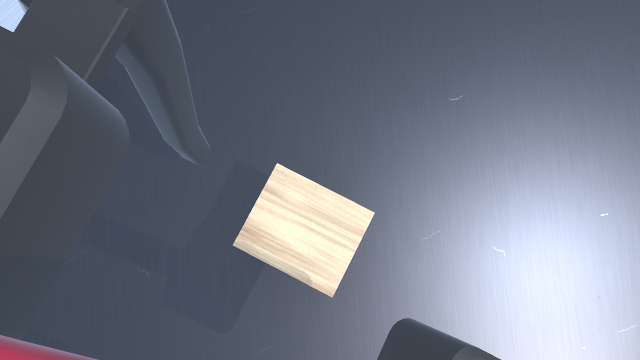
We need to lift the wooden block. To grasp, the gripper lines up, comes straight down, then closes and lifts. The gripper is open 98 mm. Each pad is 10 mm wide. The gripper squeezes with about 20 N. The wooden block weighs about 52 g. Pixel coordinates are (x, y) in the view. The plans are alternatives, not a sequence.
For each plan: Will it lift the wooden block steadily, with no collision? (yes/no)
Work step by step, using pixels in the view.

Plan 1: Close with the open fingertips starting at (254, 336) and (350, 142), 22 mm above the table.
Way in: clear.
The fingers overlap it by 28 mm from their tips.
Width at the pads: 37 mm
Once gripped, the pads press on it head-on.
Weight: about 52 g
Center of mass: (305, 234), 1 mm horizontally from the middle of where it's gripped
The pads can hold that.
Answer: yes

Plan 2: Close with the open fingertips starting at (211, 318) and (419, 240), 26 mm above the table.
Way in: clear.
The fingers overlap it by 25 mm from their tips.
They only catch its edge, so the first finger pushes it aside.
Answer: no

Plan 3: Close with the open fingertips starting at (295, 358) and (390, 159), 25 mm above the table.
Way in: clear.
The fingers overlap it by 26 mm from their tips.
Width at the pads: 37 mm
Once gripped, the pads press on it head-on.
Weight: about 52 g
Center of mass: (305, 234), 21 mm horizontally from the middle of where it's gripped
The pads can hold that.
Answer: yes

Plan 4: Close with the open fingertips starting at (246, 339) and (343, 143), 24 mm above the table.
Way in: clear.
The fingers overlap it by 26 mm from their tips.
Width at the pads: 38 mm
Once gripped, the pads press on it head-on.
Weight: about 52 g
Center of mass: (305, 234), 3 mm horizontally from the middle of where it's gripped
The pads can hold that.
Answer: yes

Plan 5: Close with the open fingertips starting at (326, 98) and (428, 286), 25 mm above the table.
Way in: clear.
Between the pads: nothing. They close 4 mm to the side of it.
Answer: no
